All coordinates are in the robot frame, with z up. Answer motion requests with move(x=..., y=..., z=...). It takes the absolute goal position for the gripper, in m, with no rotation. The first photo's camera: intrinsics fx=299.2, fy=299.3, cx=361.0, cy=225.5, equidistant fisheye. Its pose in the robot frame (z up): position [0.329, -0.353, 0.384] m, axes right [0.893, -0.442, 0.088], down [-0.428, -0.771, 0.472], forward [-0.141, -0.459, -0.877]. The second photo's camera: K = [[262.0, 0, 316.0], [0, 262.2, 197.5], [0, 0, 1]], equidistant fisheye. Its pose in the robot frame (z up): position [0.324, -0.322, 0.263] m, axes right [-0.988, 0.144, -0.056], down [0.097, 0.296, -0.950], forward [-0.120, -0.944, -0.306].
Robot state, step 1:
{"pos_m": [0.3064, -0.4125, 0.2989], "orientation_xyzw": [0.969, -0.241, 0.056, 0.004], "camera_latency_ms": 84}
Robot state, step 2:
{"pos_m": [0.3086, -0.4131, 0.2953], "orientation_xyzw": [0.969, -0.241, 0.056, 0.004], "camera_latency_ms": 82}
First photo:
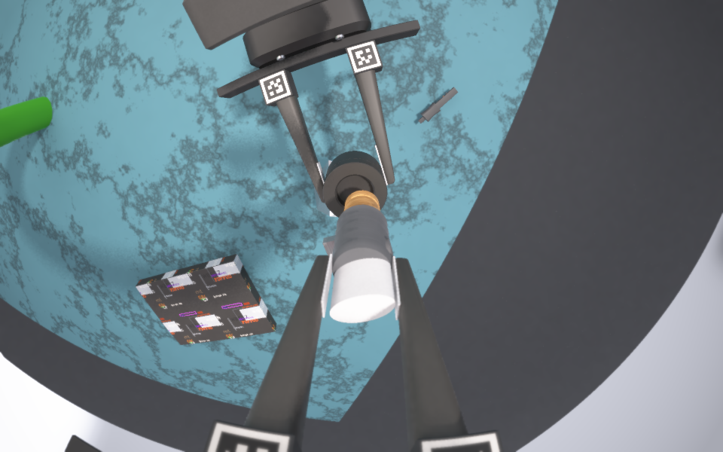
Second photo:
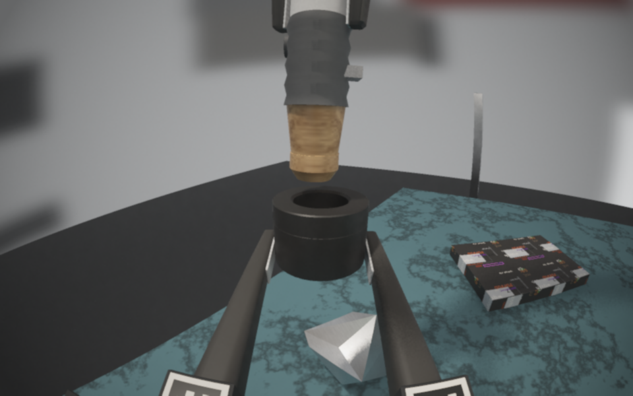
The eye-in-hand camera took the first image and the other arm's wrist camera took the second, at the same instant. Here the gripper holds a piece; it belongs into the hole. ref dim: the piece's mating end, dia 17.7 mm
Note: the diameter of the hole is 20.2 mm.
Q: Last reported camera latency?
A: 82 ms
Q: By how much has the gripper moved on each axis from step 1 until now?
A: [0.0022, -0.0006, -0.0036]
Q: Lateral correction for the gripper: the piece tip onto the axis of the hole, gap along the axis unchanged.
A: move(x=0.3065, y=-0.4092, z=0.2951)
